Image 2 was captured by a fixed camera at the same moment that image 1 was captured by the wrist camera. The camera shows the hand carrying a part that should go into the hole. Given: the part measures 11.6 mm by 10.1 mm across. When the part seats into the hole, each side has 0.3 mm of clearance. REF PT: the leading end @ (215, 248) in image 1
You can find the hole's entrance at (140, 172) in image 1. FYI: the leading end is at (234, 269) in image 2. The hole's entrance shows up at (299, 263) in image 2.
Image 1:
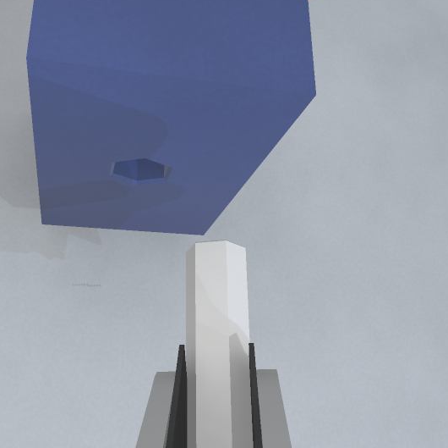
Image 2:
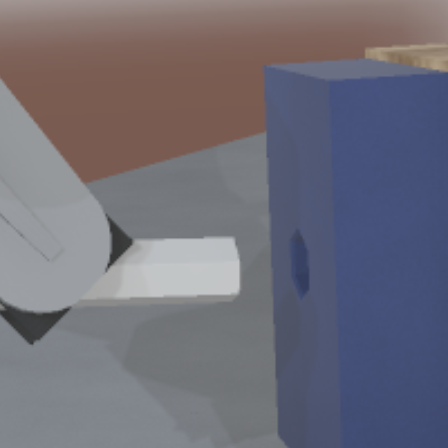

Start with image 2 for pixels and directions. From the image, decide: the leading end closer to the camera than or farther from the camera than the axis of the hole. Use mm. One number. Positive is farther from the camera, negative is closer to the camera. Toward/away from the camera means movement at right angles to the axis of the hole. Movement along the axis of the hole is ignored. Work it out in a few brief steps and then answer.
Image 2: leading end at (234, 269), hole at (299, 263)
Image 1: leading end at (215, 248), hole at (140, 172)
Let g be the gap along the axis, d the offset away from image 2's camera, and s the offset downward in image 2
s ≈ 0.1 mm
In image 2 it looks 11.3 mm out along the axis: 0.96 g + 0.26 d = 11.3
In image 1 it looks 14.9 mm across the axis (right is positive): -1.0 d + 0.1 s = 14.9
Solving: g = 15.8 mm, d = -14.9 mm
So: -14.9
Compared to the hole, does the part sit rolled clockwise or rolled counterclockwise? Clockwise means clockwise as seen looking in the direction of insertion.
clockwise
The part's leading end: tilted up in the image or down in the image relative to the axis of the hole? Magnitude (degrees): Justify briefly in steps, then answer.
Leading end at (234, 269)
20 mm back along its center line: (120, 273)
If it were straight, that would be at (121, 278)
The difference has a component of 5.4 px up in the image
At about 5.83 px/mm, that's 5.4 / 5.83 = 0.9 mm
Its tail end leans asin(0.9 / 20) = 3° that way, so its leading end points down in the image
So: 3° down
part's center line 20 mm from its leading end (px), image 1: (217, 356)
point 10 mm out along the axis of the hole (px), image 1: (138, 219)
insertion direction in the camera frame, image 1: [0.00, -0.93, 0.36]
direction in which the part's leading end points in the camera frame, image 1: [-0.01, -0.91, 0.41]
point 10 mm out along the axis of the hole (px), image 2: (246, 268)
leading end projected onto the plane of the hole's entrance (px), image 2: (322, 262)
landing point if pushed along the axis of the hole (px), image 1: (214, 172)
